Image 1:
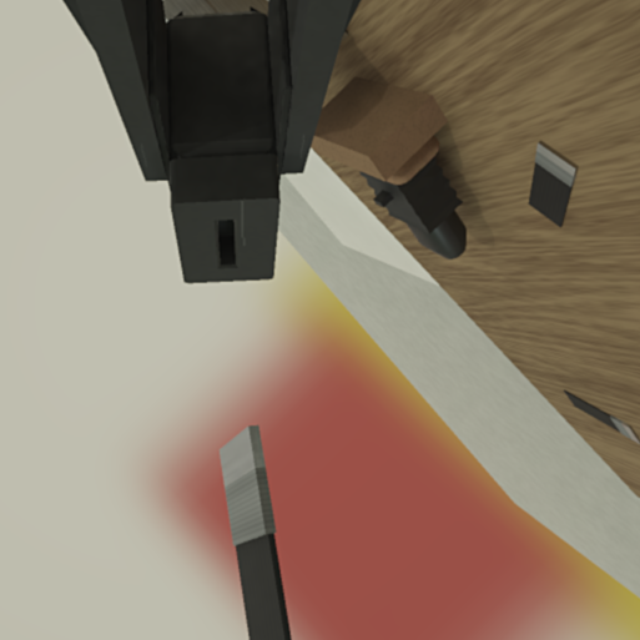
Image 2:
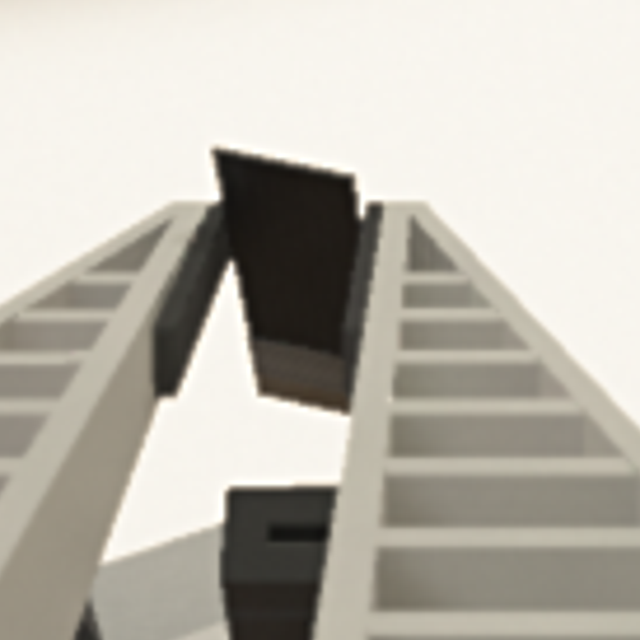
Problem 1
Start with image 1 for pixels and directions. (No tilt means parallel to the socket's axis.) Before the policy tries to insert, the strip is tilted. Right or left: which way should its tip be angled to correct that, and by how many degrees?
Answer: Right, 6 degrees
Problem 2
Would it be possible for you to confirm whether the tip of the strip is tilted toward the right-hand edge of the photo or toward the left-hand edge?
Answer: It is tilted toward the left-hand edge.
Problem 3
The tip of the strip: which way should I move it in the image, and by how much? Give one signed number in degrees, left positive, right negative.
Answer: -6°
